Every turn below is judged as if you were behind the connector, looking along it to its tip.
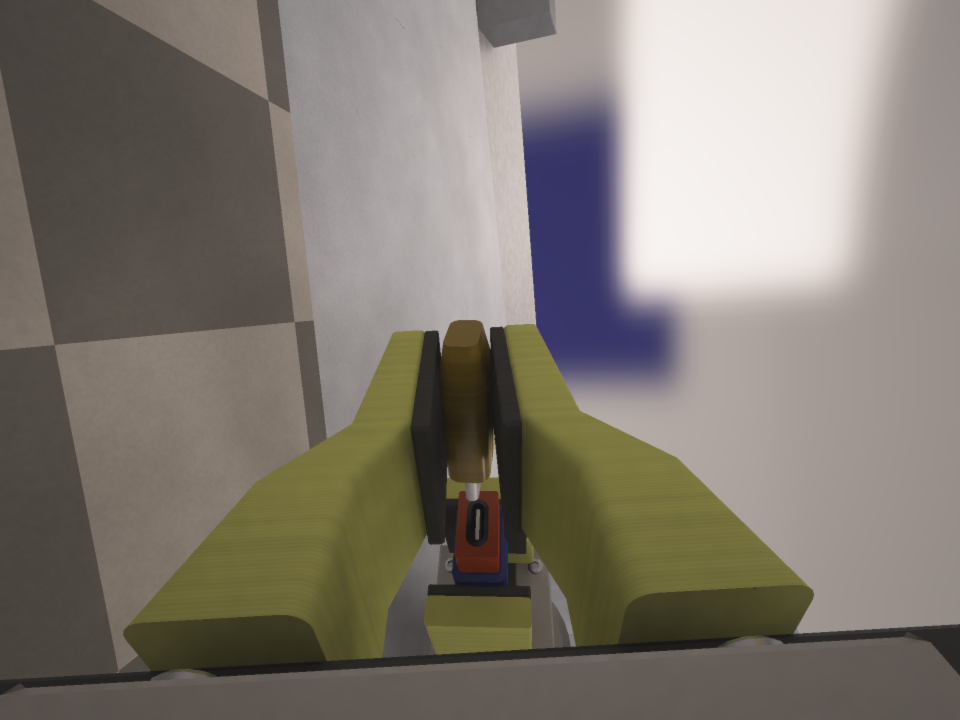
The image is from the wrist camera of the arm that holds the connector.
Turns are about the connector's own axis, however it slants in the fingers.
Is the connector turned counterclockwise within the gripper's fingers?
no
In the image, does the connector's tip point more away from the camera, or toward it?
away
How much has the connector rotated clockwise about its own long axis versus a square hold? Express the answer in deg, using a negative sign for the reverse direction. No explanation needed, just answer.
9
